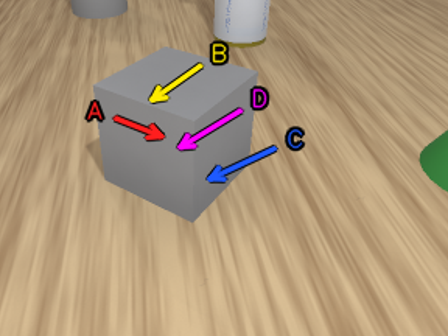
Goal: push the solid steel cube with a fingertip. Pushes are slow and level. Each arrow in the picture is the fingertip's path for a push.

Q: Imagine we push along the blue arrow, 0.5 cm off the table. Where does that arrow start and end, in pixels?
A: From (274, 148) to (210, 178)

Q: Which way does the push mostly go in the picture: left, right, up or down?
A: left

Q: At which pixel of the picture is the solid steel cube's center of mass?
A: (178, 128)

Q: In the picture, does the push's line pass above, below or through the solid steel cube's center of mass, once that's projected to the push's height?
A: Below it

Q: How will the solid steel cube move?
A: It slides, and turns clockwise by about 30° (seen from above).
